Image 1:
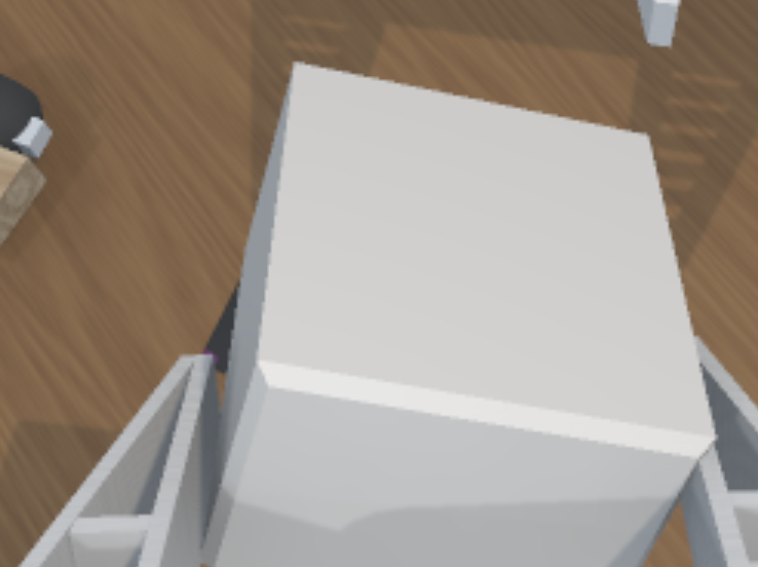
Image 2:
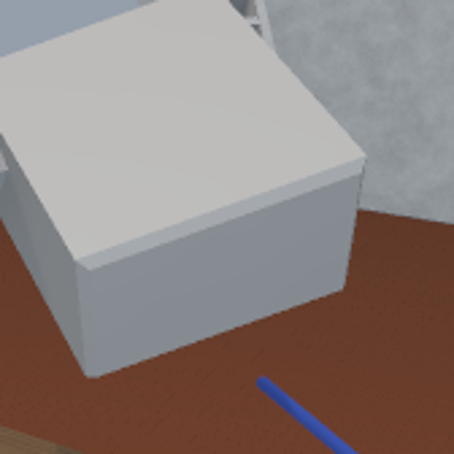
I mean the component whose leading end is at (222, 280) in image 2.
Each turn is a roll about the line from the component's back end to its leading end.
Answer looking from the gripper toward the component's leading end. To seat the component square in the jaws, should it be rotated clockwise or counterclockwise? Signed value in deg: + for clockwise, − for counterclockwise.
-18

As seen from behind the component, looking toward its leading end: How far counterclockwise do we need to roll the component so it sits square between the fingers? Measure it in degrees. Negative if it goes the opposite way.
18

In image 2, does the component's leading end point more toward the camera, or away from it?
Toward

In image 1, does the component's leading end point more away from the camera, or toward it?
Away
